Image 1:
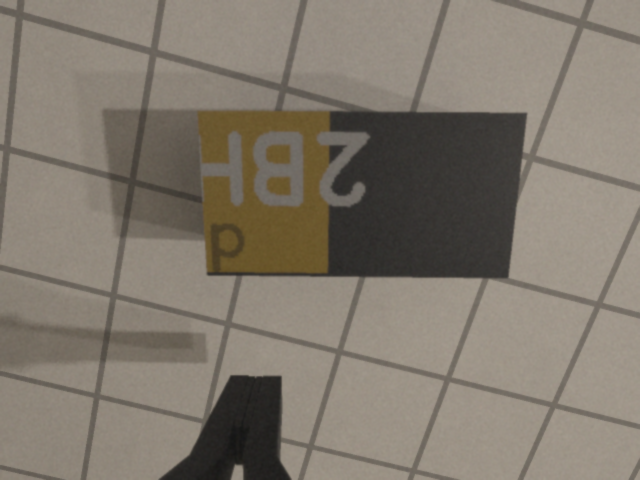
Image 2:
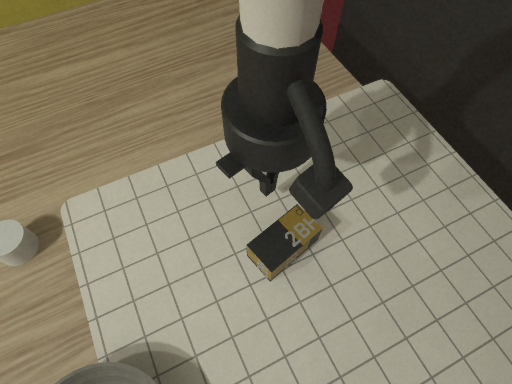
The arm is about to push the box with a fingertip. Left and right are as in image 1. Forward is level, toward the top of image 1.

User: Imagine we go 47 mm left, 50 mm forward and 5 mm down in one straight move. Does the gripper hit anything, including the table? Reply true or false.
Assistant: false
